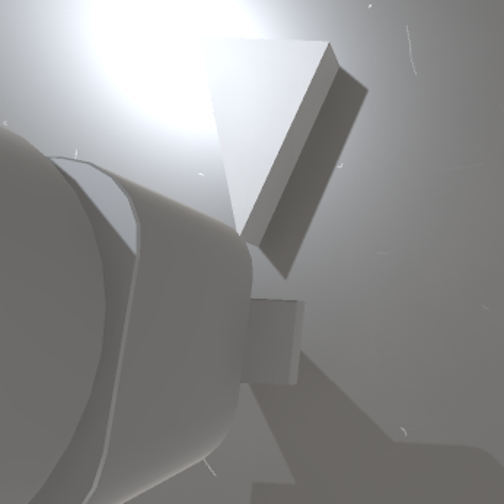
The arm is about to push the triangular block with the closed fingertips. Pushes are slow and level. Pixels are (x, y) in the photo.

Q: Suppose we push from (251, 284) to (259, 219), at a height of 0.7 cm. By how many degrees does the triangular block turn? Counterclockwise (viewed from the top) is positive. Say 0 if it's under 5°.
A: 0
